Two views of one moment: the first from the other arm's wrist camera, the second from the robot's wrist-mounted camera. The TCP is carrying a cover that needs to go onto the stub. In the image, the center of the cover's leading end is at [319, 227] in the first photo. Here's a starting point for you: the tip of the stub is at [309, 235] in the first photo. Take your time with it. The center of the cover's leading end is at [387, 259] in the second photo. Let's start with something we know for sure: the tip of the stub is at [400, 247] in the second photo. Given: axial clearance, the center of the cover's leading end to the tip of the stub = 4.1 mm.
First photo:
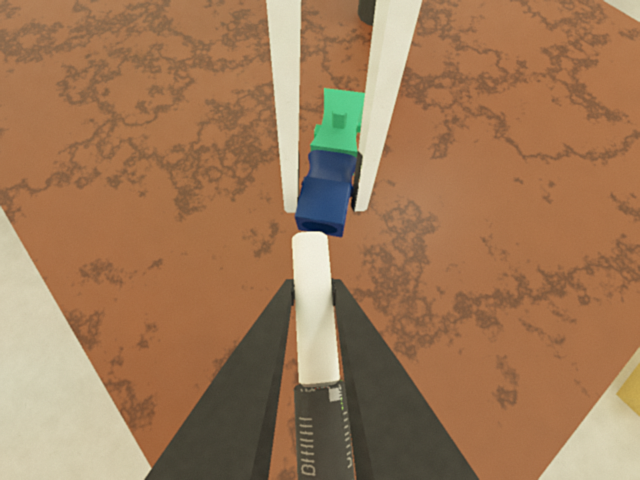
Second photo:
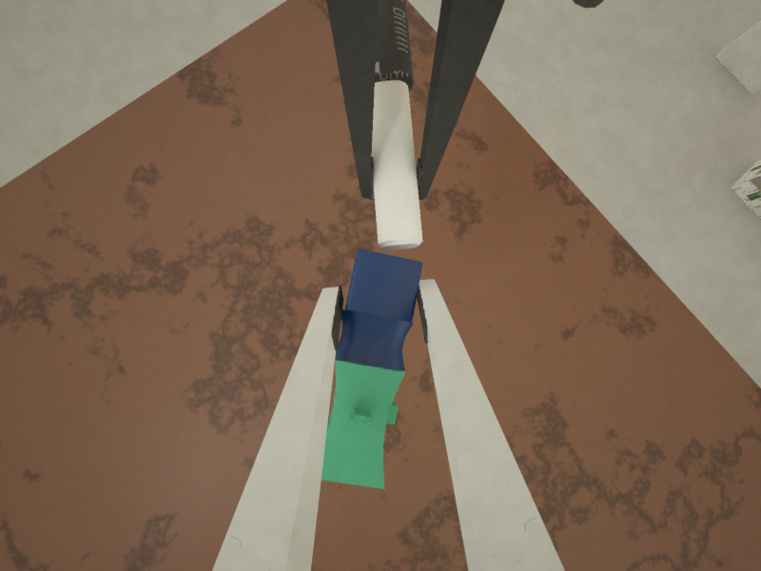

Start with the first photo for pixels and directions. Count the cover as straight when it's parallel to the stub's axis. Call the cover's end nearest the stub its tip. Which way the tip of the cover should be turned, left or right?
It should be turned to the right.

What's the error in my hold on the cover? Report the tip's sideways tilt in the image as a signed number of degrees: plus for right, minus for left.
-15°

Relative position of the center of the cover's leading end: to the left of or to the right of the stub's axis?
Right

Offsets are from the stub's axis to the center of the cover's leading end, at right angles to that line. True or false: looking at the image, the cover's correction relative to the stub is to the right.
False

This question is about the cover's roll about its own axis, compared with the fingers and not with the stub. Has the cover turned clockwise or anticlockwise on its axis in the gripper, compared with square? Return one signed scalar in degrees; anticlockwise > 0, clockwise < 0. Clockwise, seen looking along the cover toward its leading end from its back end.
-9

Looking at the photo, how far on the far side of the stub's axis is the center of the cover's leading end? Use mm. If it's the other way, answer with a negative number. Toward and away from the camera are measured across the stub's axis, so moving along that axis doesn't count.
2.0

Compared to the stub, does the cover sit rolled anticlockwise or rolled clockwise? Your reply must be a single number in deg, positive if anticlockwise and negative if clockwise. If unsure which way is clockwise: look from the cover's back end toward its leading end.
-9
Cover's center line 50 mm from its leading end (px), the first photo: [336, 143]
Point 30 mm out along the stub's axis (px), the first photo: [305, 179]
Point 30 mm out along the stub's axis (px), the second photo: [407, 328]
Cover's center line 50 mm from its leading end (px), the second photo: [361, 395]
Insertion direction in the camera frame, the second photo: [-0.08, -0.99, 0.12]
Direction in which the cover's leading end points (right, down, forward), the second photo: [0.19, -0.98, 0.12]
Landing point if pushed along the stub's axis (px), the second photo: [386, 249]
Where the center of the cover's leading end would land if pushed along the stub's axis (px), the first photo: [320, 235]
